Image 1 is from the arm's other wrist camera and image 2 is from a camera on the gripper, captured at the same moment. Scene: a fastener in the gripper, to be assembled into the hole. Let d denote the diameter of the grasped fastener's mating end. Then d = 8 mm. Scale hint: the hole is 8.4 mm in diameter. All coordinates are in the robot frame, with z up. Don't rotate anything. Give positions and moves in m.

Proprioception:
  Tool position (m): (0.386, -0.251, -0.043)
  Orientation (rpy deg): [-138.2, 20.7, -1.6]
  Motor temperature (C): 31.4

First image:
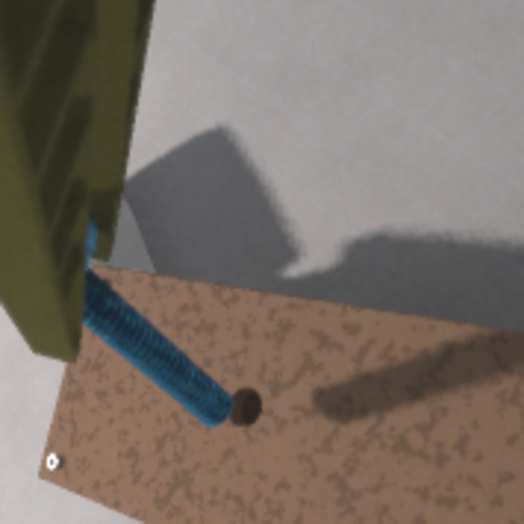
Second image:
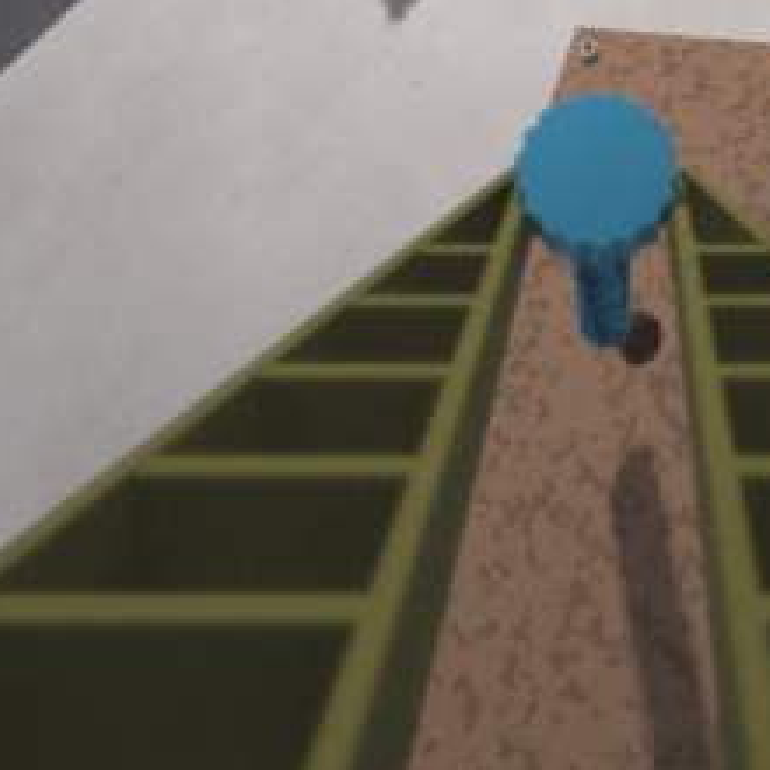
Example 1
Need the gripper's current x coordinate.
0.386
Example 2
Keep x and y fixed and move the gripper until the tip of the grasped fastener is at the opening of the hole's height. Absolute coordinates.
(0.386, -0.251, -0.053)
